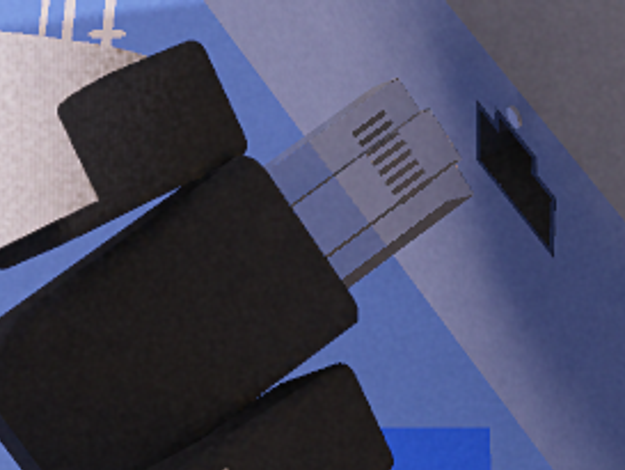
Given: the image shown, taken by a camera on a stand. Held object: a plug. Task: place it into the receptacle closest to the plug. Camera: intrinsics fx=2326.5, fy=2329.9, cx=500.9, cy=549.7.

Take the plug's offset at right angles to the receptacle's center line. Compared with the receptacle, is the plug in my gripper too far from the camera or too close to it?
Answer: It's too close to the camera.
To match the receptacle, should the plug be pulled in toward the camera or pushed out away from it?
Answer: Pushed out
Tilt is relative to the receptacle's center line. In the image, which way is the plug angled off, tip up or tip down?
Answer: Tip up
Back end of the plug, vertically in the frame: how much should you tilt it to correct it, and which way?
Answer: 10.2°, up
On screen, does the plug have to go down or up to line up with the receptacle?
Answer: Down
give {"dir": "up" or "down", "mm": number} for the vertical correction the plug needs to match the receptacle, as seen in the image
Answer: {"dir": "down", "mm": 6.5}
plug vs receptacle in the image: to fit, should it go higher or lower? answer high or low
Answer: low
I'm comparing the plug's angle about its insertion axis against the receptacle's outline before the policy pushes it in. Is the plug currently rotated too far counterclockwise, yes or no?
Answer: No.
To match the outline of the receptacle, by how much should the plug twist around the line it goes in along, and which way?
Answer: Anticlockwise, 39.2°.
